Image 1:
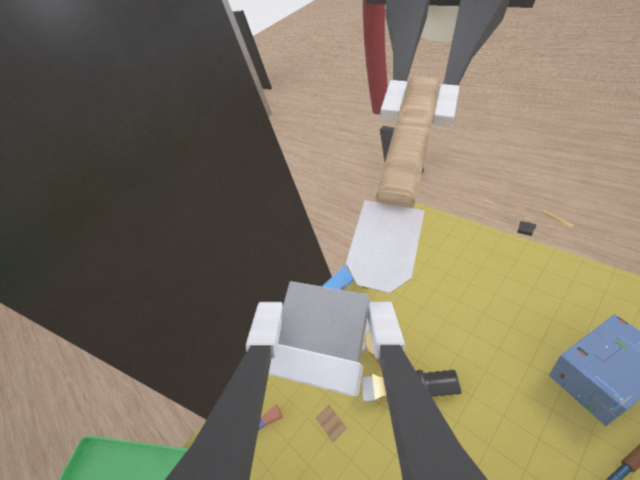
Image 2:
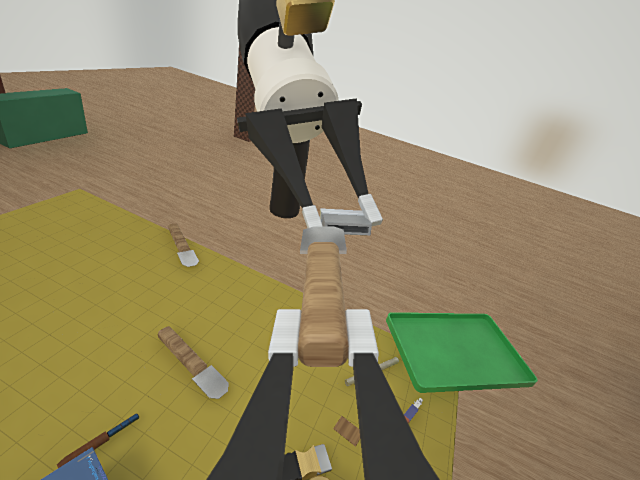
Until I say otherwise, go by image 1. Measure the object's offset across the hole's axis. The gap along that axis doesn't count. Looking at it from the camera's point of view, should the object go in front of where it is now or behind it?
behind

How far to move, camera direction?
4.6 mm away from the camera.

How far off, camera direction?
4.6 mm too close to the camera.

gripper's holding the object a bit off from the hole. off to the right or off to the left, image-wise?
to the right

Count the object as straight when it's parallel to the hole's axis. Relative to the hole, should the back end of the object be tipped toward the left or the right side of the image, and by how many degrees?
Toward the left side, 4 degrees

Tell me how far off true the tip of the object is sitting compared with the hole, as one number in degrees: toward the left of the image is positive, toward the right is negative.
4°

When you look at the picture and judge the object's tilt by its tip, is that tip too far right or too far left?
The tip is too far left.

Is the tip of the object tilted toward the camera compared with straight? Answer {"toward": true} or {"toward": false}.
{"toward": true}

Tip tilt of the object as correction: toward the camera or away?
As correction, the tip should be tilted 5° away from the camera.

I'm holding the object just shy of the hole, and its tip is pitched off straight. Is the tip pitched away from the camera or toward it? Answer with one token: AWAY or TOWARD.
TOWARD
